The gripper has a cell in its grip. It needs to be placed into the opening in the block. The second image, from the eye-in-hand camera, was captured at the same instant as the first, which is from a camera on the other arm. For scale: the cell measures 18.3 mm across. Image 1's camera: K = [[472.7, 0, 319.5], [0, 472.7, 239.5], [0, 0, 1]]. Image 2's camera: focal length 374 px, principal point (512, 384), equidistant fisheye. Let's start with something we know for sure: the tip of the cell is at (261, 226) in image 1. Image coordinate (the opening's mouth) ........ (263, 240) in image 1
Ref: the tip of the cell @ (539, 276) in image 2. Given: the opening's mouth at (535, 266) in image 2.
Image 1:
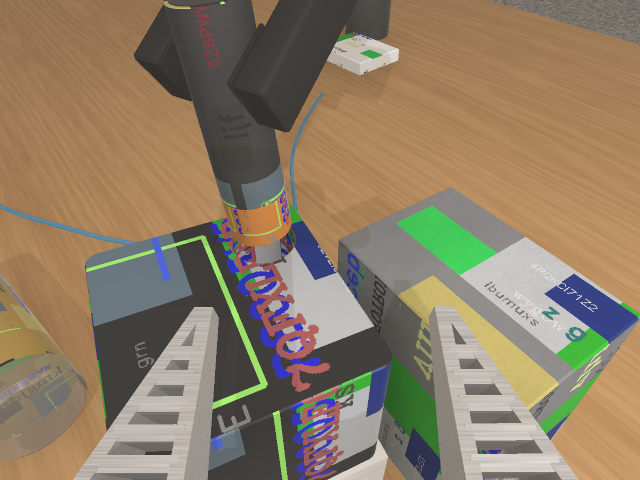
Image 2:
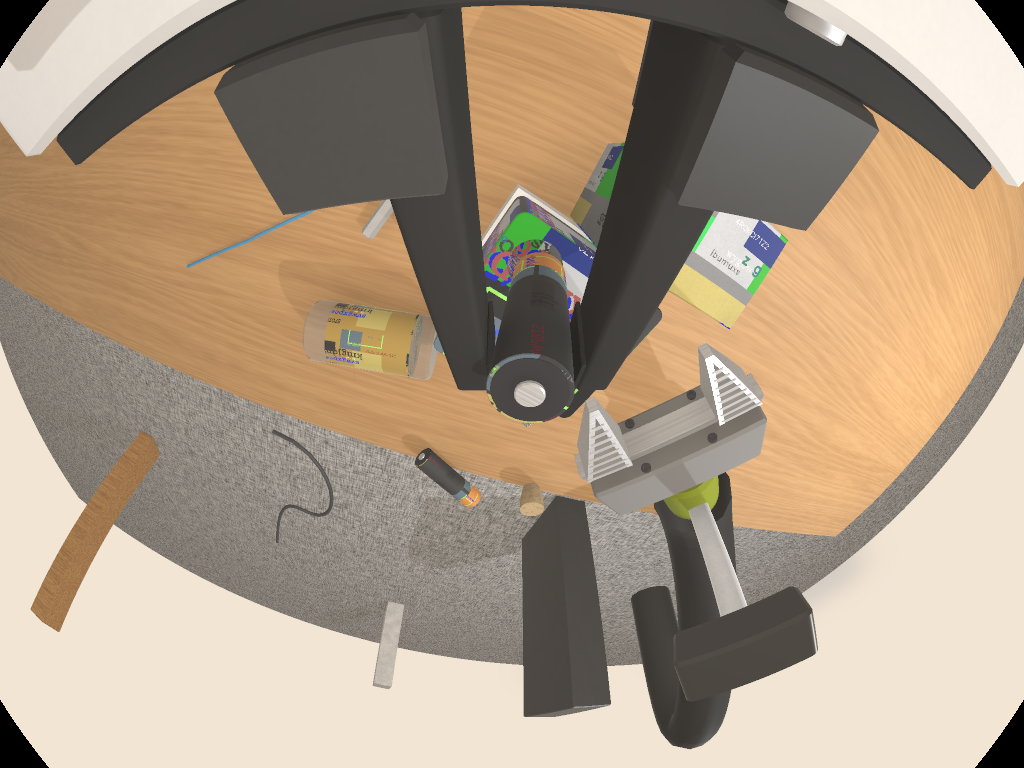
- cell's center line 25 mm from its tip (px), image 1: (244, 155)
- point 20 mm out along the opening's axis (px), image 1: (257, 189)
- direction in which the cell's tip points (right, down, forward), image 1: [0.10, 0.74, 0.67]
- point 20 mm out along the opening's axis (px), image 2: (538, 284)
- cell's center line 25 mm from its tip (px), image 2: (537, 306)
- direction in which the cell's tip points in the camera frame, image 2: [0.09, -0.61, 0.79]
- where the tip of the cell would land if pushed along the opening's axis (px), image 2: (538, 270)
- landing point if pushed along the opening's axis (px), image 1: (263, 244)

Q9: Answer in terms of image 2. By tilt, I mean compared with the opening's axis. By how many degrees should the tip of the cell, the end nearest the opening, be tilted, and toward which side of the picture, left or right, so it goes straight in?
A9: 5° to the left

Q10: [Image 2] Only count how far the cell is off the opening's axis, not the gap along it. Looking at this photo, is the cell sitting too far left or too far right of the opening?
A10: It's sitting too far right.

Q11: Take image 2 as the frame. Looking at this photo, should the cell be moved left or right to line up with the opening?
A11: It should be moved left.

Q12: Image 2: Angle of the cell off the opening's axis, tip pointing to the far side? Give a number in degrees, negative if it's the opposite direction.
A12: -1

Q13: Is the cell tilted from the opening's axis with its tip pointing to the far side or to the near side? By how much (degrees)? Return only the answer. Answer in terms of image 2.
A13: 1° to the near side

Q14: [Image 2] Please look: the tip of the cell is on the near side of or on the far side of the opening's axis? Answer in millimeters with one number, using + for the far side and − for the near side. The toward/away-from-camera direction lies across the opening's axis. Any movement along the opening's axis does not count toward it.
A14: 1.8

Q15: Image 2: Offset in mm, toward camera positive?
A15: -1.8 mm
